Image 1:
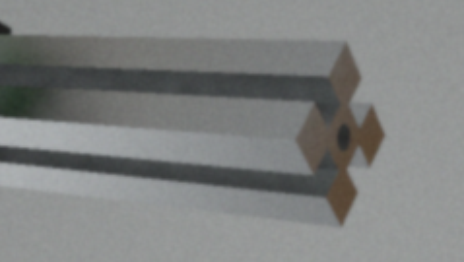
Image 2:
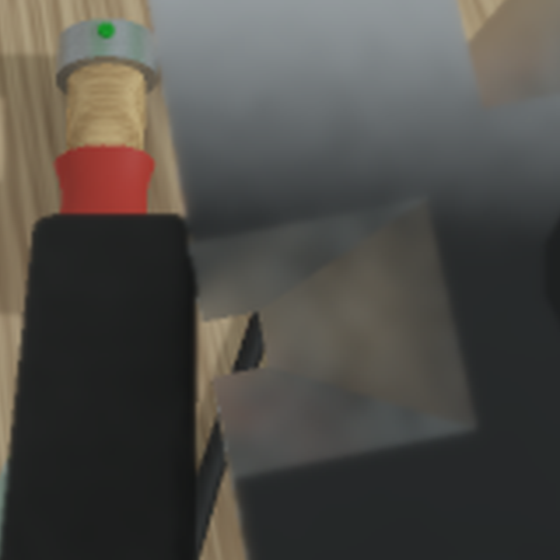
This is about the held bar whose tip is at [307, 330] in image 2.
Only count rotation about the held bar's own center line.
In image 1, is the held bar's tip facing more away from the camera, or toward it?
toward
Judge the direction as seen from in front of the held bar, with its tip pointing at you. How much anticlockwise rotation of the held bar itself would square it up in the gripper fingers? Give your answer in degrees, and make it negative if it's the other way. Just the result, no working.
11
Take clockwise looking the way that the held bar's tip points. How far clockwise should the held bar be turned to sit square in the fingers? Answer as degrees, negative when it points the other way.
11
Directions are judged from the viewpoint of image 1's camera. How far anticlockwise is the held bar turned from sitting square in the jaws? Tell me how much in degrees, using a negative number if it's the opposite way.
-11
